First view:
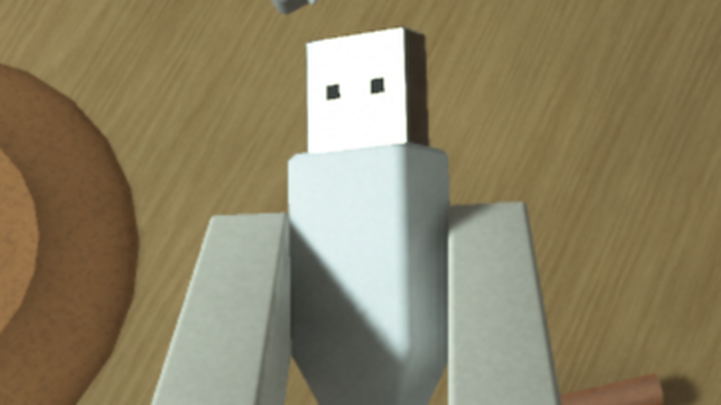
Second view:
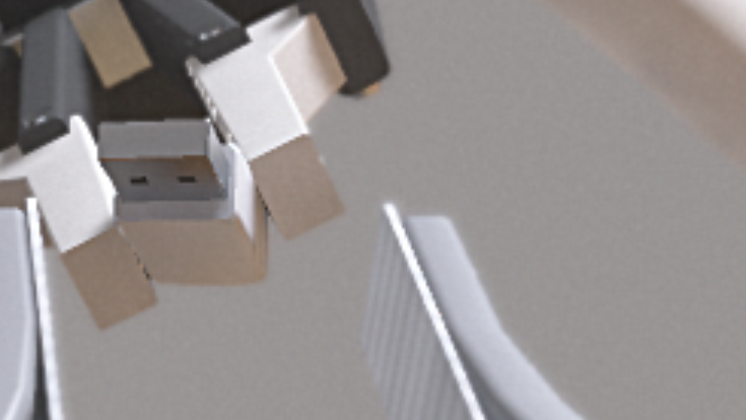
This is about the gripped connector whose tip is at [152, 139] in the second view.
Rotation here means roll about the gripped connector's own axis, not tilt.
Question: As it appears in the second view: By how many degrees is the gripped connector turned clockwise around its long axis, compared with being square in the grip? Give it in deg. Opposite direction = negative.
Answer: 27
